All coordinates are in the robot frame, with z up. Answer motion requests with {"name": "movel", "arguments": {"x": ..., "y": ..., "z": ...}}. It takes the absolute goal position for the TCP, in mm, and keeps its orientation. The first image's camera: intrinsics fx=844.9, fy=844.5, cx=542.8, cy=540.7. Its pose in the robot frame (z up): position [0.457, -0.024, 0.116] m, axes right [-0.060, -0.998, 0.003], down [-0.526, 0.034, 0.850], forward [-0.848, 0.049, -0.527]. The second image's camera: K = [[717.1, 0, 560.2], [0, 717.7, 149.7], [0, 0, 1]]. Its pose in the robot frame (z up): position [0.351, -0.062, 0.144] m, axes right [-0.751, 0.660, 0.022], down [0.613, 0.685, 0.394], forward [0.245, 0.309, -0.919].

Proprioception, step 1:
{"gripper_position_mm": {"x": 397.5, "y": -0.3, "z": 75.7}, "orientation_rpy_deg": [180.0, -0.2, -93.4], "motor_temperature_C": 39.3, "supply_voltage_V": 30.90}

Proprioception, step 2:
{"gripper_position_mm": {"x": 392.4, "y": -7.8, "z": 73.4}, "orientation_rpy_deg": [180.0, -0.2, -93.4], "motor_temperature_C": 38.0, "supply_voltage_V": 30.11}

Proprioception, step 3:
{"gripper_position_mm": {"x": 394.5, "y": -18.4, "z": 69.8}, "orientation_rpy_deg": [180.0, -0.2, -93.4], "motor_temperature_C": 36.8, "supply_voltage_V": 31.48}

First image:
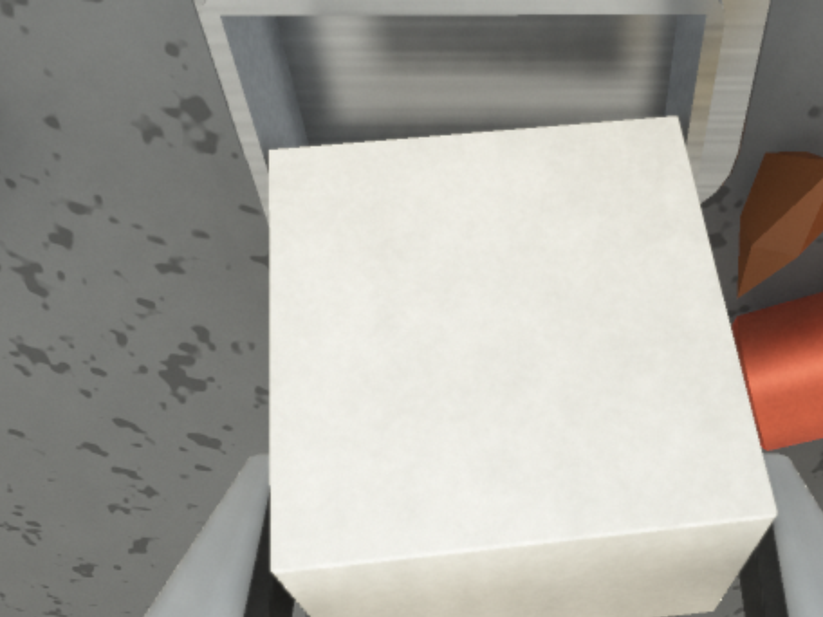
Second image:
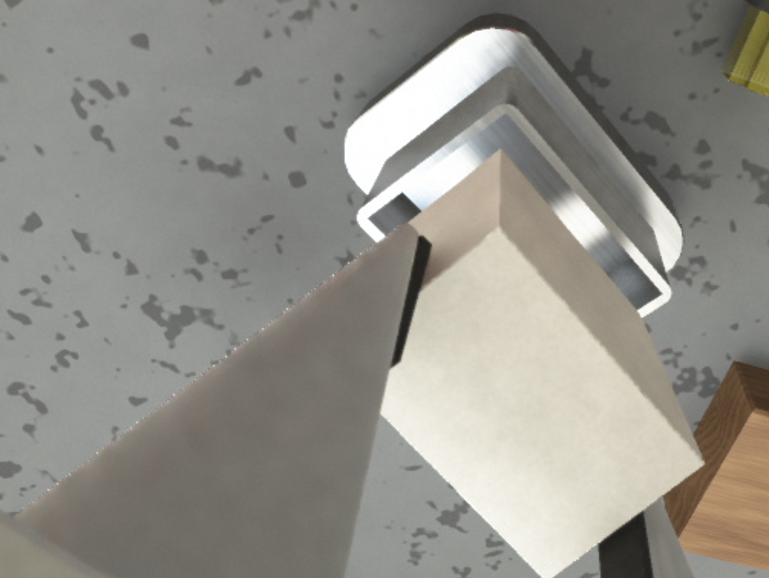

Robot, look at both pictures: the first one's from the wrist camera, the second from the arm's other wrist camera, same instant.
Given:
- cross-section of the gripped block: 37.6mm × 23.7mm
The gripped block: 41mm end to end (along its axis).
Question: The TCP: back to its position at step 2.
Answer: {"name": "movel", "arguments": {"x": 392.4, "y": -7.8, "z": 73.4}}
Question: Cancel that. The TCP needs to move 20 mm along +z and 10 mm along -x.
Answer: {"name": "movel", "arguments": {"x": 384.5, "y": -18.4, "z": 89.8}}
